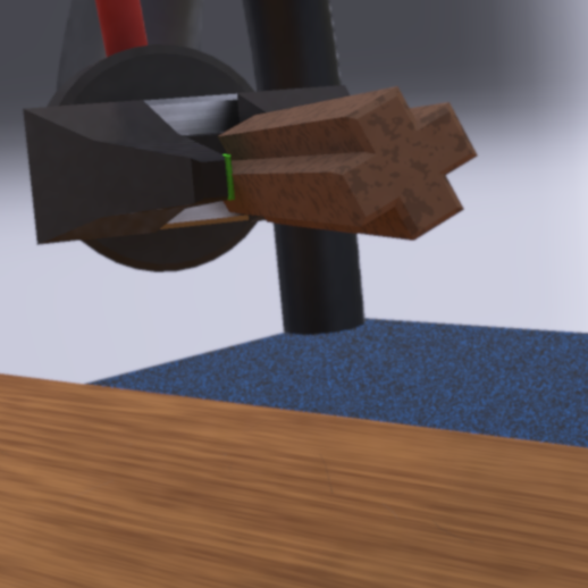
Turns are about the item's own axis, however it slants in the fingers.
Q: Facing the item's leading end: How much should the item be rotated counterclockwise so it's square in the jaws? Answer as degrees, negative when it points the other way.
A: -24
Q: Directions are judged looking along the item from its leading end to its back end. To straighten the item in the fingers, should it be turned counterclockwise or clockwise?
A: clockwise
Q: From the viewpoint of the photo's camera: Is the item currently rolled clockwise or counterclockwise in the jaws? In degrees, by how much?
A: counterclockwise, 24 degrees
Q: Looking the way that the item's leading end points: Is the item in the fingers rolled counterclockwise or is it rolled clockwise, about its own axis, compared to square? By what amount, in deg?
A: clockwise, 24 degrees
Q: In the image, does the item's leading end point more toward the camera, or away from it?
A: toward
